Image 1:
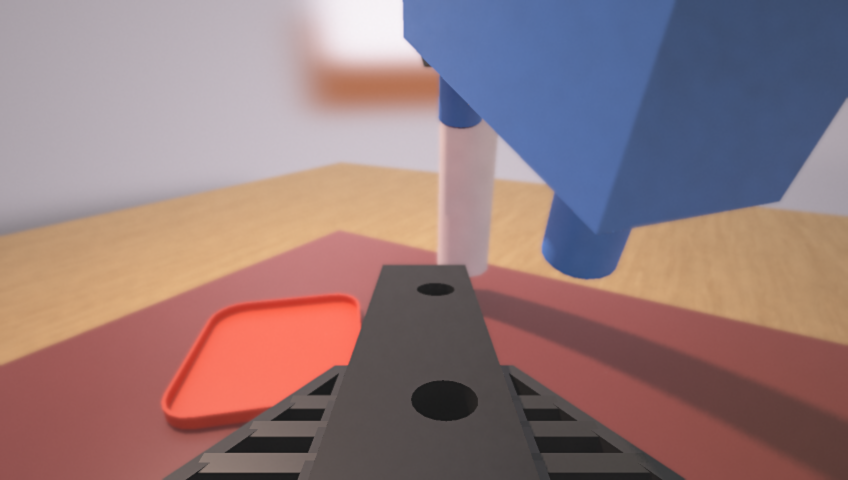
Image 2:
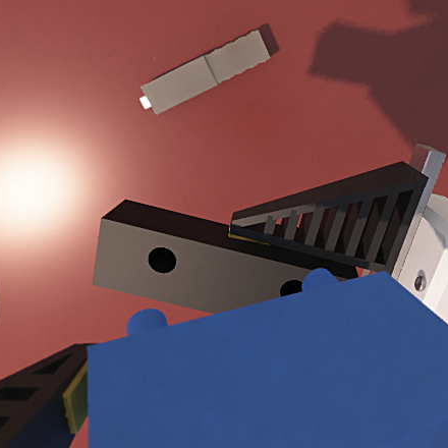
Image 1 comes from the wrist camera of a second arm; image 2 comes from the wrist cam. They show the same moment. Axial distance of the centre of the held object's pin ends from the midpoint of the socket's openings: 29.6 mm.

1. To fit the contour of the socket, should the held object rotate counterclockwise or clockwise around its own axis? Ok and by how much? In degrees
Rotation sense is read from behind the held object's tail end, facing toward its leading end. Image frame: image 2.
clockwise, 15.2 deg
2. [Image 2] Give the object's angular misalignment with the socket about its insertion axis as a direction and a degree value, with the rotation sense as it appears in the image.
anticlockwise 15.2 deg
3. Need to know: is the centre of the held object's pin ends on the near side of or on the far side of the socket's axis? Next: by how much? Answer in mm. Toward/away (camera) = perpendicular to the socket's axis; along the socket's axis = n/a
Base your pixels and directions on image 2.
near side, 10.3 mm
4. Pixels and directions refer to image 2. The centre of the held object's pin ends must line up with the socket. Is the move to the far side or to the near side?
far side
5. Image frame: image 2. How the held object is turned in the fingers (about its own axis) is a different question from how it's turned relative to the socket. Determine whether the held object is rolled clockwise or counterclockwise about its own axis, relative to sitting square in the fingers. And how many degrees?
clockwise, 2.0 deg
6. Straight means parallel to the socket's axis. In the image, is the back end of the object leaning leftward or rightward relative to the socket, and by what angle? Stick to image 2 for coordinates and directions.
Rightward, 25.4°
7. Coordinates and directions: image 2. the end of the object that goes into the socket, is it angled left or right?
left
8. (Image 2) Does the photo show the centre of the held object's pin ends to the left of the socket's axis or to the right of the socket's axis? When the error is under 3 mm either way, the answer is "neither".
right
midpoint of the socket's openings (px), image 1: (438, 328)
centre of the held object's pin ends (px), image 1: (504, 172)
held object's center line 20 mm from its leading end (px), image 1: (523, 38)
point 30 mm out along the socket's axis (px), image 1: (440, 168)
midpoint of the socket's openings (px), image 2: (228, 276)
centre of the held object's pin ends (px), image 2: (237, 300)
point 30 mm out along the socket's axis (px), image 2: (212, 331)
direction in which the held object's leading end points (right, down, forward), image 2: [-0.39, -0.38, 0.84]
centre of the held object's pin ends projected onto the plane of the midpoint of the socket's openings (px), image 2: (248, 251)
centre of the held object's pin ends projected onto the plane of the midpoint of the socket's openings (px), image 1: (496, 339)
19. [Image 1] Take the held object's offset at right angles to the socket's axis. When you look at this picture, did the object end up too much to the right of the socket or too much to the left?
right
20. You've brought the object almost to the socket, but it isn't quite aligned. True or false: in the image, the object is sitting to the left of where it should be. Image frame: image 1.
False
